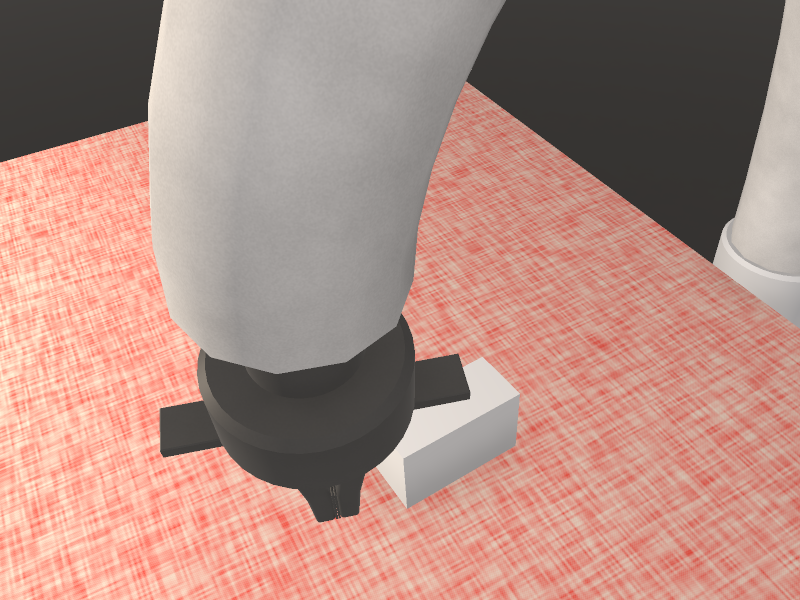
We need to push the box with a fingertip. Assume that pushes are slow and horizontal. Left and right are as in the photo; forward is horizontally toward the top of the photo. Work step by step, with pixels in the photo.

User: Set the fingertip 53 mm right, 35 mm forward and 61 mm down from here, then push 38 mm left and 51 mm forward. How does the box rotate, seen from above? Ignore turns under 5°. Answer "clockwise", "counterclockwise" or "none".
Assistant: Center of mass: (445, 431)
Path: (440, 508) to (376, 440)
Looking along the push, its line passes 34 mm left of the center of mass.
Pushing on the left turns it clockwise.
Answer: clockwise
